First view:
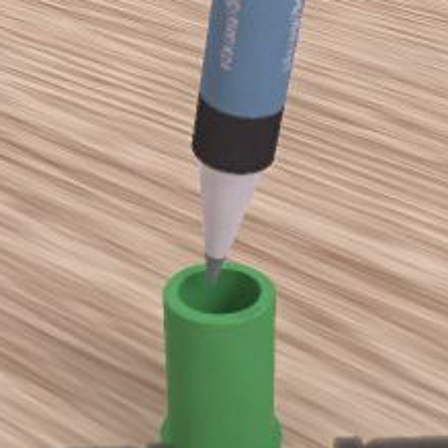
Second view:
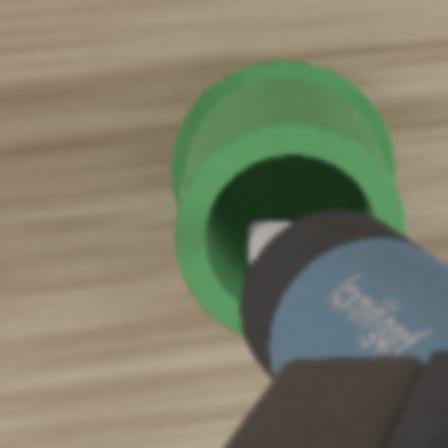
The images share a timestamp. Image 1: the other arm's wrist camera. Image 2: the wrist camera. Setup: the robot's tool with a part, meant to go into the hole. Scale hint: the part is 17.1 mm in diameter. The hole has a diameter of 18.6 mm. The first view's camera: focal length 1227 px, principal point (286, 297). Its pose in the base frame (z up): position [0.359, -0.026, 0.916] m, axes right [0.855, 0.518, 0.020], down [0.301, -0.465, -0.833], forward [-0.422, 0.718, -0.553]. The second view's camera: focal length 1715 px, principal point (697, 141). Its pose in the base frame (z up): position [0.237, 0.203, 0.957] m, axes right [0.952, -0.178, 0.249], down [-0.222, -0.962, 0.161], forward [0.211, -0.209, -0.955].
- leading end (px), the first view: (211, 281)
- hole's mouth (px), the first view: (219, 290)
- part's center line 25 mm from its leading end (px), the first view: (226, 191)
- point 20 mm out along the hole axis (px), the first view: (218, 212)
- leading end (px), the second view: (257, 230)
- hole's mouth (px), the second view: (292, 236)
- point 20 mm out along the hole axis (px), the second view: (296, 279)
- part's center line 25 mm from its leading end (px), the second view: (309, 278)
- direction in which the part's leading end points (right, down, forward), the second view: [-0.43, -0.14, 0.89]
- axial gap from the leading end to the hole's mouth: 0.0 cm
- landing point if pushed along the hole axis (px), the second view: (257, 229)
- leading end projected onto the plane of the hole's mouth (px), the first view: (211, 282)
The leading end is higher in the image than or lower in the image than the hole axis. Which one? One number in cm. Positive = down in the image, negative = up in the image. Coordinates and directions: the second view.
-0.1
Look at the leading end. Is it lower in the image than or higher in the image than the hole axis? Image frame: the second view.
higher
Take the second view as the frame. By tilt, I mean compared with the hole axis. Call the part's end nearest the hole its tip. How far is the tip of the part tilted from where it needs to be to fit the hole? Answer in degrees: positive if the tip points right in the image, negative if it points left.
-11°
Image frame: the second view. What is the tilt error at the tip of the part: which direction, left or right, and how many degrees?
Left, 11°
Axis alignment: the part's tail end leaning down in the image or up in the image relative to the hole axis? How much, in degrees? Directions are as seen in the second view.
1 degree up
